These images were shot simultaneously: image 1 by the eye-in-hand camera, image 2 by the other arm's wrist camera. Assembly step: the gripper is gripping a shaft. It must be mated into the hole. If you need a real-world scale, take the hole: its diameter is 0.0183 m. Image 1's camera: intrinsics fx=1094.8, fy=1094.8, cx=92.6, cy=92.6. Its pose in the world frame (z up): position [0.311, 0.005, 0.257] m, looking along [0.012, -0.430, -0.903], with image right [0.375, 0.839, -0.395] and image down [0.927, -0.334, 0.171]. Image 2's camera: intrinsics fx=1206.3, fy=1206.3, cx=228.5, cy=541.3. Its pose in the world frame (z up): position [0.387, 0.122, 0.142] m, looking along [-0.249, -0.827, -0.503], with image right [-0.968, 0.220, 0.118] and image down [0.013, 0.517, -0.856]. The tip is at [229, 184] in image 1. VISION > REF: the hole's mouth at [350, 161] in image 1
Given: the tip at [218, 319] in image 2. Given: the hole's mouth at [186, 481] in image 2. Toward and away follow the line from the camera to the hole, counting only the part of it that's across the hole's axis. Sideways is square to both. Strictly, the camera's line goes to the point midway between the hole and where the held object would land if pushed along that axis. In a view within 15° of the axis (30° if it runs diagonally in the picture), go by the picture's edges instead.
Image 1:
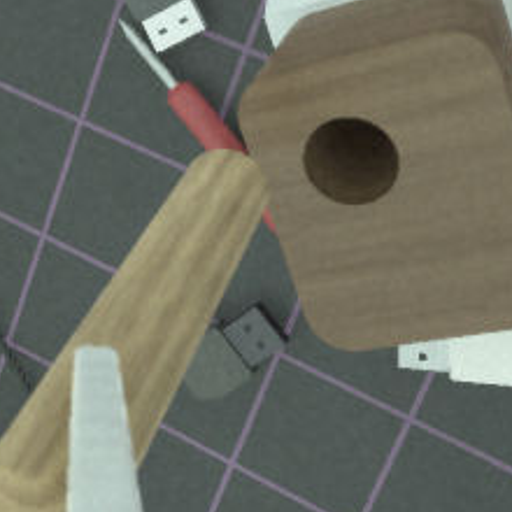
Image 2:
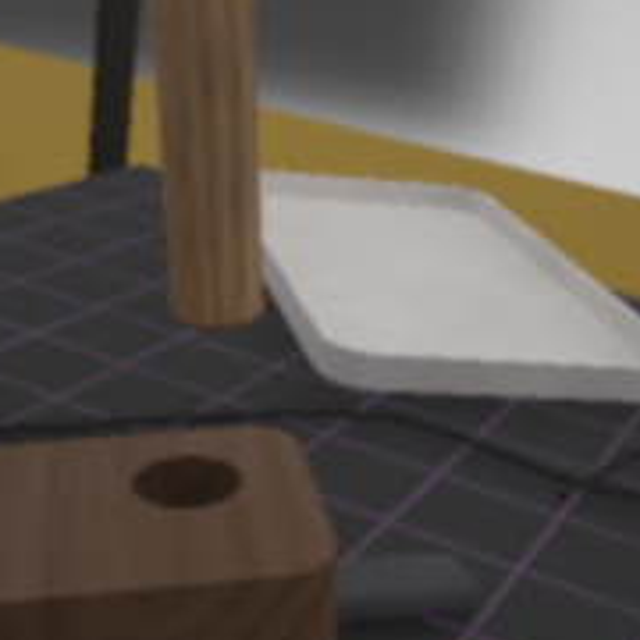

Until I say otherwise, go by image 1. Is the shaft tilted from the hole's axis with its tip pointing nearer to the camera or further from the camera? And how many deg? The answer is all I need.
1 degree nearer
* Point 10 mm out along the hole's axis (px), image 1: [342, 181]
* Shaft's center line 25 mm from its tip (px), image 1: [192, 246]
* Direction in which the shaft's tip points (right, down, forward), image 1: [0.34, -0.33, 0.88]
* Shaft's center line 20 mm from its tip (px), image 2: [212, 200]
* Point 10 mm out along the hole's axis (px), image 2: [183, 426]
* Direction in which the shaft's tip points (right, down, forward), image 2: [0.05, 0.85, 0.52]
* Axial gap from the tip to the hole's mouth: 20.9 mm
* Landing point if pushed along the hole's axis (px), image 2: [223, 431]
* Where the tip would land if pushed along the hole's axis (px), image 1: [254, 143]

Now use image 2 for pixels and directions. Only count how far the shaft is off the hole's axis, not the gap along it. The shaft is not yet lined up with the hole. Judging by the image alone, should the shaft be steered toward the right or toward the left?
Toward the left

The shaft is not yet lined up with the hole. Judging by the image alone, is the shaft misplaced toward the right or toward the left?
Toward the right
